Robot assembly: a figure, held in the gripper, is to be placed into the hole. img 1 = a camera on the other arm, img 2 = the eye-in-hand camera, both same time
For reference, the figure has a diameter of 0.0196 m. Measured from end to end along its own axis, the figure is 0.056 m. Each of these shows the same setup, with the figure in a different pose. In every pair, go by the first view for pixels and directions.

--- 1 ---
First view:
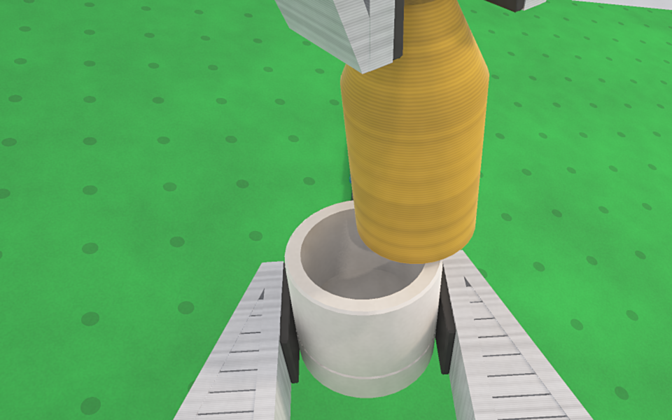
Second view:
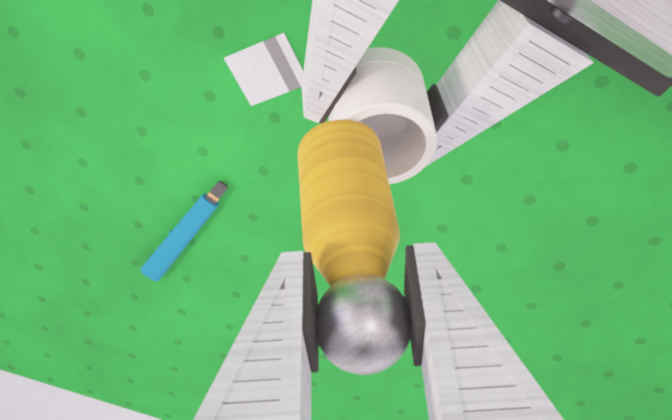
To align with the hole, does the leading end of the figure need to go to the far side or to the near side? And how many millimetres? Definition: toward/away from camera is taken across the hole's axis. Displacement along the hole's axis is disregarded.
6.2 mm to the near side
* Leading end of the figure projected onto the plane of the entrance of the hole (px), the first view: [414, 224]

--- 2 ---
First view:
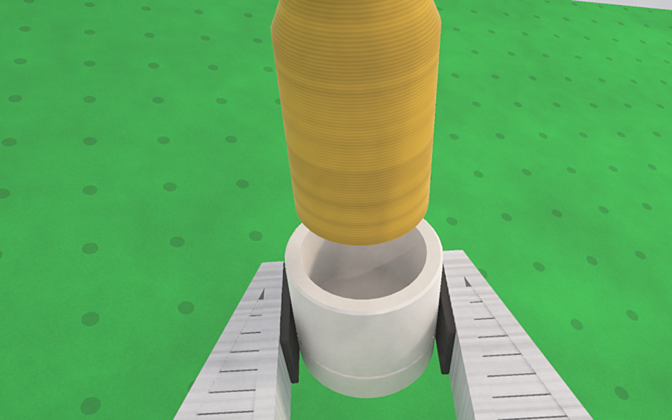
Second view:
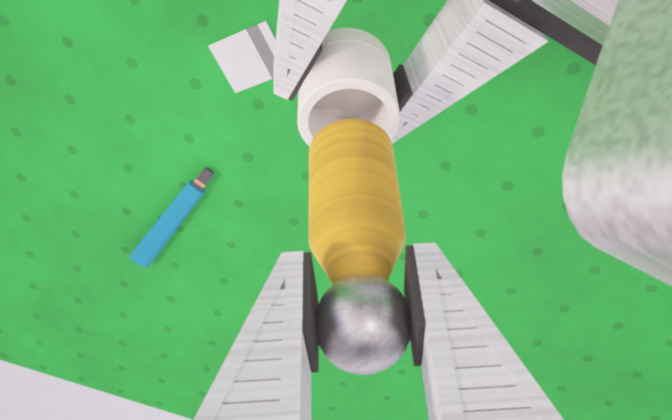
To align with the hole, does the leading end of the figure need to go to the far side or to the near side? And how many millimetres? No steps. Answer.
0.0 mm
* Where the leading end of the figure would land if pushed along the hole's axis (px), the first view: [363, 249]

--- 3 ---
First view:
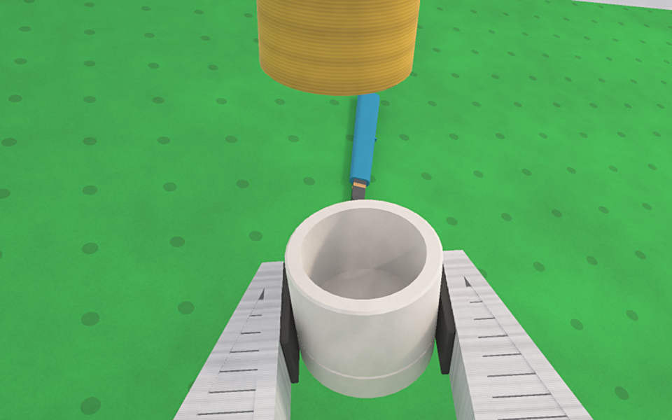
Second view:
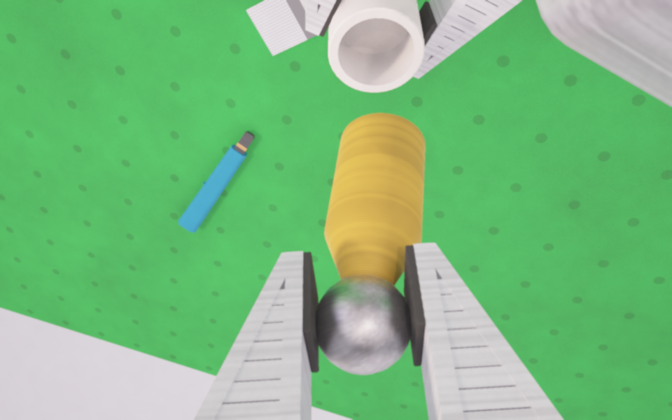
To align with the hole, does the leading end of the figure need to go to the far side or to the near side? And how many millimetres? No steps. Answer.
4.0 mm to the near side
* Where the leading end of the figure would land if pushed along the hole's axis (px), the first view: [346, 233]
